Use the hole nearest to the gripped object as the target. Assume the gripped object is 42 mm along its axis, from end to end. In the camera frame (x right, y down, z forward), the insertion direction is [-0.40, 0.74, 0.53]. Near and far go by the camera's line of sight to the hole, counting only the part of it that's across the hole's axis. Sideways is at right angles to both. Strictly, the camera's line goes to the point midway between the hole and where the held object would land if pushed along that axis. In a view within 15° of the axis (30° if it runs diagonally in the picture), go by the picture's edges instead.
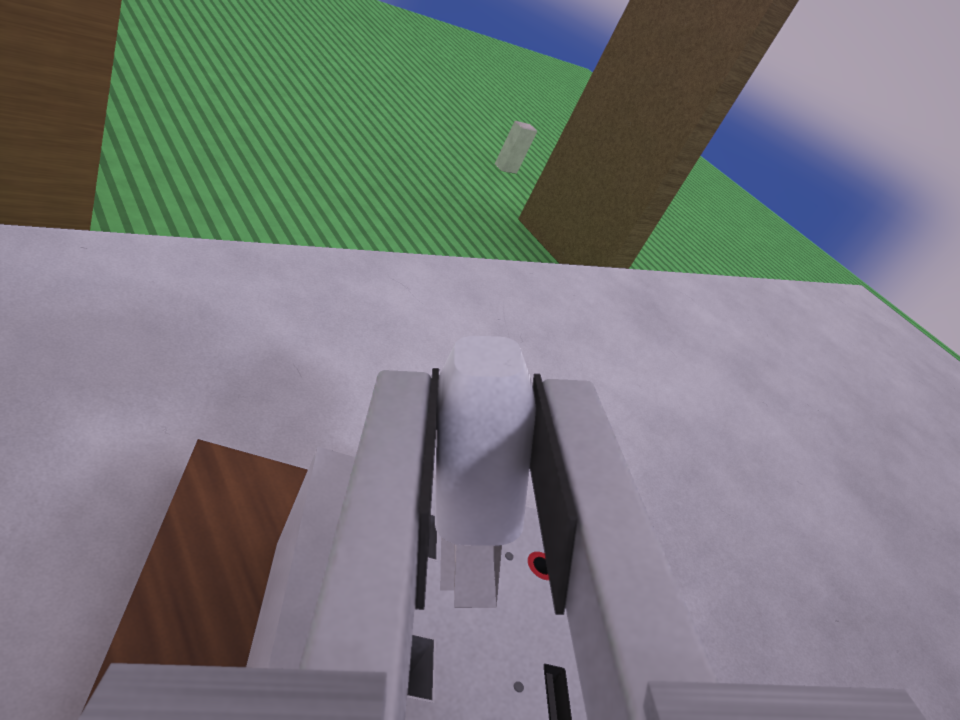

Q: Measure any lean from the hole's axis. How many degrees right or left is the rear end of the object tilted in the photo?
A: 20° left.

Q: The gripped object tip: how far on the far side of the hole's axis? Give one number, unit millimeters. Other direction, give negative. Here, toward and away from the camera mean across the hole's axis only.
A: 0.0

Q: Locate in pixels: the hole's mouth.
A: [415, 665]

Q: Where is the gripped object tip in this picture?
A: [474, 579]

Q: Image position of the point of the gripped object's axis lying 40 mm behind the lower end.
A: [487, 371]

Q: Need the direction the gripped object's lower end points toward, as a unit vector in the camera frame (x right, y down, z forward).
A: [-0.05, 0.85, 0.53]

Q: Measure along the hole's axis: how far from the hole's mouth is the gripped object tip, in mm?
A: 26.7 mm

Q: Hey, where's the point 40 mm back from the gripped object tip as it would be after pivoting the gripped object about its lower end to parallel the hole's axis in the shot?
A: [595, 403]

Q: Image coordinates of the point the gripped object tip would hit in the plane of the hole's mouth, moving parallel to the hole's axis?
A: [415, 665]
